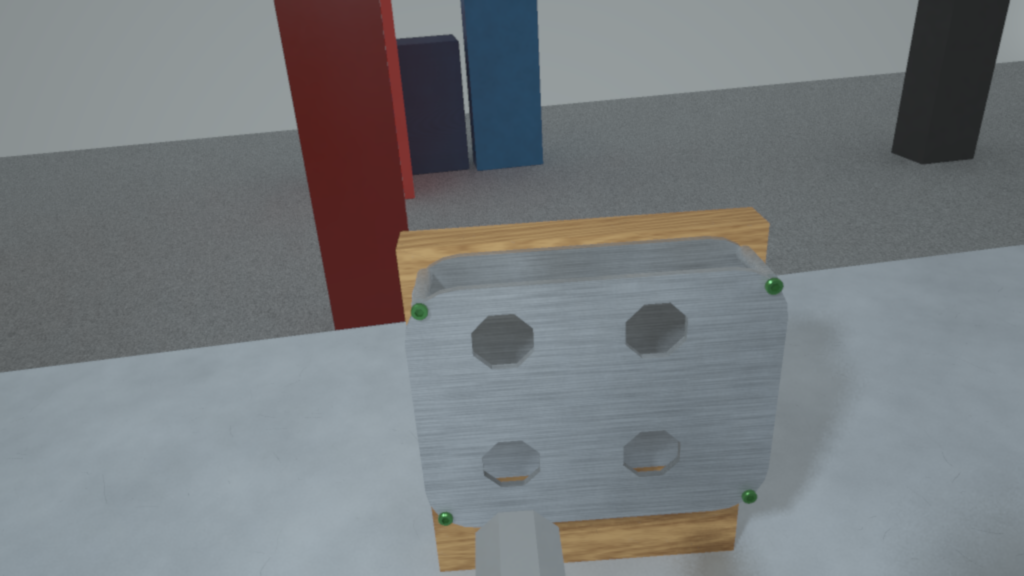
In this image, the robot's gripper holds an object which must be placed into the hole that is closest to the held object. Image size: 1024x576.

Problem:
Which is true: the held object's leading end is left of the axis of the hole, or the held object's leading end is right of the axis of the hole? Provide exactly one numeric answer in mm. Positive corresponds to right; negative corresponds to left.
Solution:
0
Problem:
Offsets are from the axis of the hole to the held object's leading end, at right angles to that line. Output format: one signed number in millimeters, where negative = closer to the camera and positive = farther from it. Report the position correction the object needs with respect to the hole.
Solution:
1
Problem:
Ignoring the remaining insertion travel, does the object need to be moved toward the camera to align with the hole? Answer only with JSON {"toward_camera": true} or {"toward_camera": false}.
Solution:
{"toward_camera": false}
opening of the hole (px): (503, 342)
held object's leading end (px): (517, 542)
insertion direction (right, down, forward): [-0.03, -0.43, 0.90]
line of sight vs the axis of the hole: 30 degrees
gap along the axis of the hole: 78 mm
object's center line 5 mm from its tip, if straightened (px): (519, 563)
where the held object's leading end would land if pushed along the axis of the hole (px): (502, 340)
